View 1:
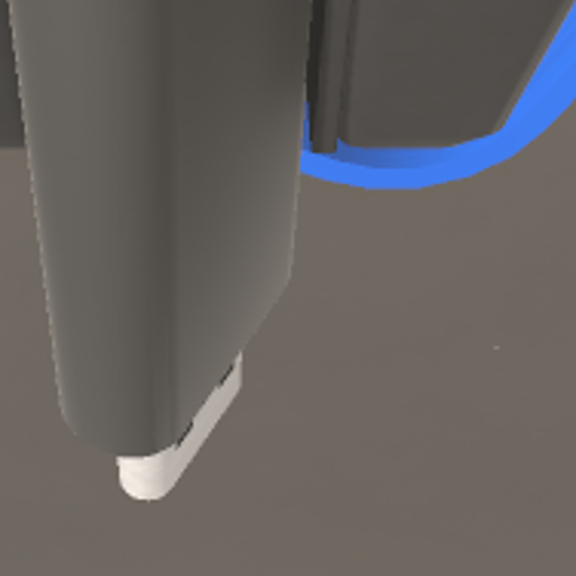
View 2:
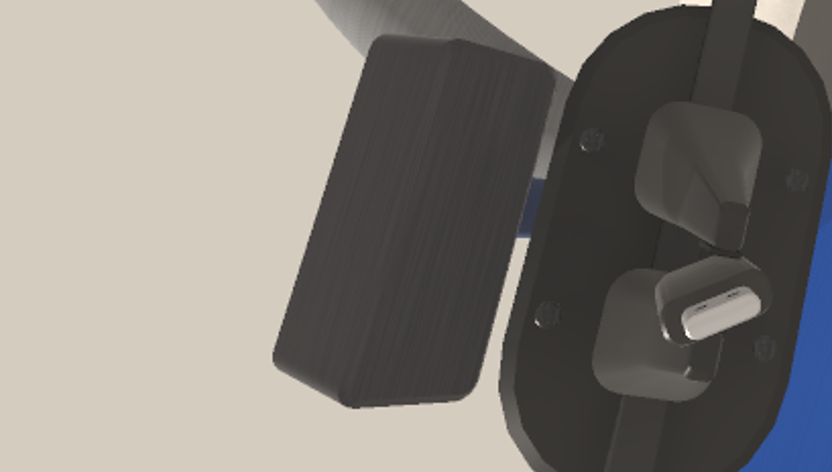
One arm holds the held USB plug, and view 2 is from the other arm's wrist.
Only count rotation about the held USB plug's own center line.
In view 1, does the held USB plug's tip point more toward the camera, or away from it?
away
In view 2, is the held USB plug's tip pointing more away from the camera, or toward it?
toward
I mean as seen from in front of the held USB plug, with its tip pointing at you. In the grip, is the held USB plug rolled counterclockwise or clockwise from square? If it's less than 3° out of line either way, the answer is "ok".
counterclockwise
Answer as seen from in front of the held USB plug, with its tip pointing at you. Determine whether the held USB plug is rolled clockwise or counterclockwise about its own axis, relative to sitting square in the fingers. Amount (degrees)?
counterclockwise, 31°
